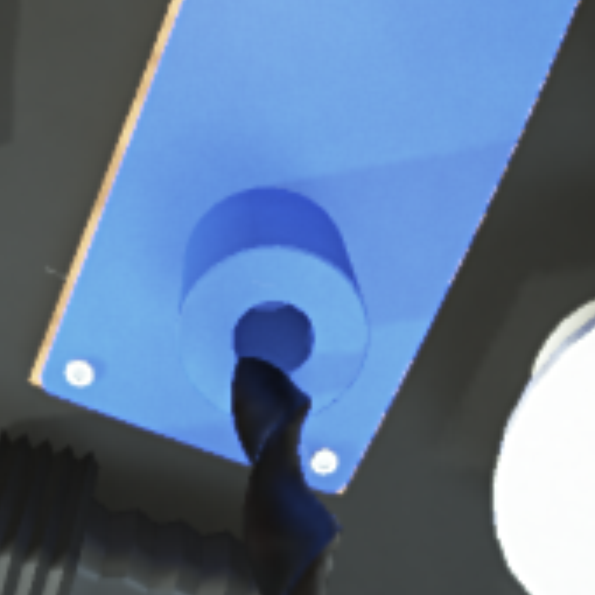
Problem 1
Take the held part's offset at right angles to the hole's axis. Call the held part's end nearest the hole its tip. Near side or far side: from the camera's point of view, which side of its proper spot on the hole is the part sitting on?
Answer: Far side
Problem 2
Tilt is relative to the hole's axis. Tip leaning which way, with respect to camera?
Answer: Toward the camera.
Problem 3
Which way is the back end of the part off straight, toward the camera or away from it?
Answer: Away from the camera, by 4°.
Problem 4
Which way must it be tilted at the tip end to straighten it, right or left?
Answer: right
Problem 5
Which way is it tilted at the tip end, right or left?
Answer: left
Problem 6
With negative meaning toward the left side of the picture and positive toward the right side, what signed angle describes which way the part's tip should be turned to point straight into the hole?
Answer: +2°
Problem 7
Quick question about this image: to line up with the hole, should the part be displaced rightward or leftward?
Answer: It should be displaced rightward.
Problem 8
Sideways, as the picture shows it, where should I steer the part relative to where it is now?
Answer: Further right
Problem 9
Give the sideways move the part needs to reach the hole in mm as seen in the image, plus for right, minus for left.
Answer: +1 mm
